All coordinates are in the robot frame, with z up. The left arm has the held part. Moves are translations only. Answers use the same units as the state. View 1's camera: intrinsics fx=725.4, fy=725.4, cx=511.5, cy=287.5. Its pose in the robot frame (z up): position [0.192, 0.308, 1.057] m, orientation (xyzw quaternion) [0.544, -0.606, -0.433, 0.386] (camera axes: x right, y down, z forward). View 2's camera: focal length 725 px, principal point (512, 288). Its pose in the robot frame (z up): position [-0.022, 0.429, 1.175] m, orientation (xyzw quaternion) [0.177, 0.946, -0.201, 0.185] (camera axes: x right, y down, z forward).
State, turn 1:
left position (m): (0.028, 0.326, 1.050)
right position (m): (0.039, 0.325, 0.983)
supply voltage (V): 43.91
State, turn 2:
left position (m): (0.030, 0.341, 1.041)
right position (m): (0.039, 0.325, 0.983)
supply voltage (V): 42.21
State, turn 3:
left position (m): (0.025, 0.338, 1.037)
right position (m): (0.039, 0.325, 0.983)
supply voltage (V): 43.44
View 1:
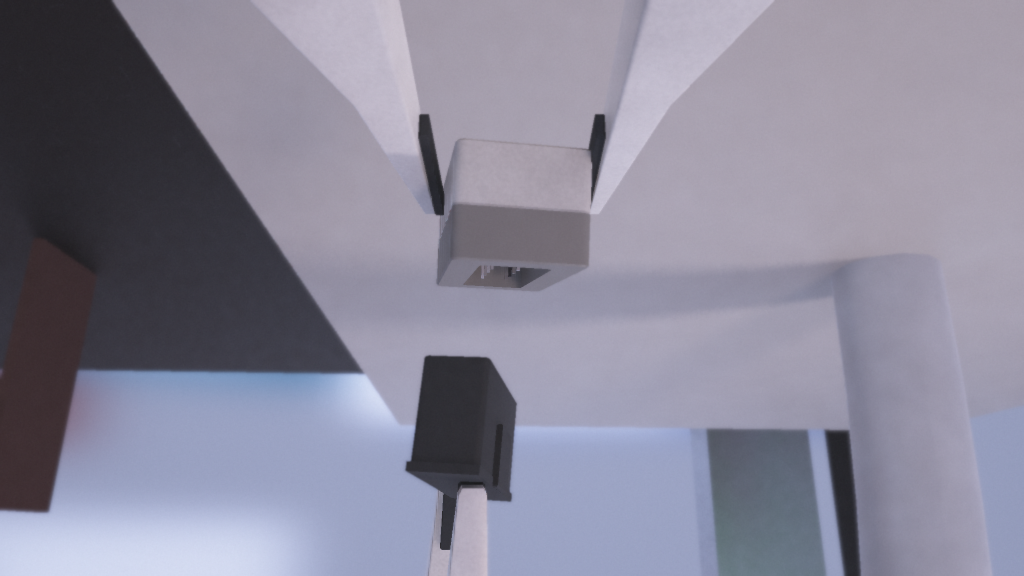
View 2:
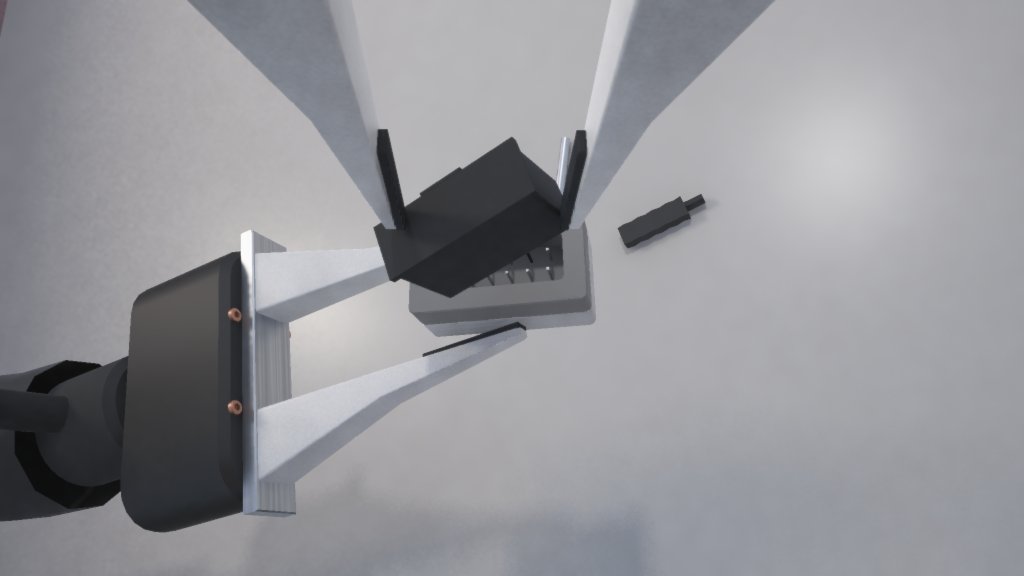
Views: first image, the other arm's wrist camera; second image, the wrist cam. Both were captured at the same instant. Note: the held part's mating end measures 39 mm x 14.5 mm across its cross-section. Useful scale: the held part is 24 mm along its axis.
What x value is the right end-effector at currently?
0.039

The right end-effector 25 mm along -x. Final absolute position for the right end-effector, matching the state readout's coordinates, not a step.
(0.014, 0.325, 0.983)

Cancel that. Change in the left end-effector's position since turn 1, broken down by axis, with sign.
(-0.003, 0.012, -0.013)
